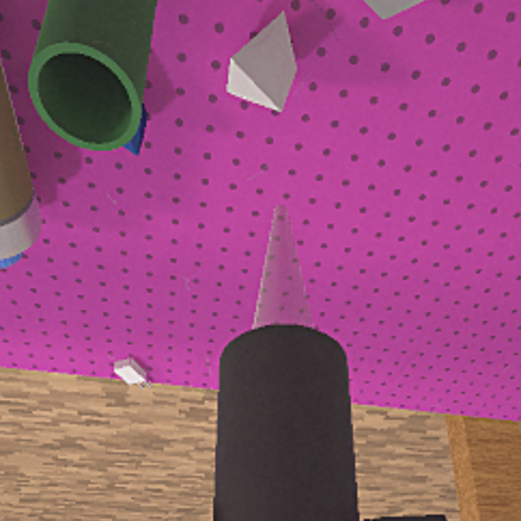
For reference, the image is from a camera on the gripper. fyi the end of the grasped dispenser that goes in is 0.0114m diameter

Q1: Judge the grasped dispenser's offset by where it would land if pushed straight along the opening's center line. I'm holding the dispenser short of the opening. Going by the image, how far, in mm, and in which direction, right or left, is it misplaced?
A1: 35.4 mm, right

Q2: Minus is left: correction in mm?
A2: -35.4 mm
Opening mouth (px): (85,101)
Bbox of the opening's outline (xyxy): [37, 52, 132, 143]
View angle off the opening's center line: 35.1°
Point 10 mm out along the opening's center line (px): (78,138)
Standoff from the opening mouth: 17.9 mm
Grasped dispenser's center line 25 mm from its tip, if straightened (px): (282,320)
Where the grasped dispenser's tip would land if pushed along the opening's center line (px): (280,143)
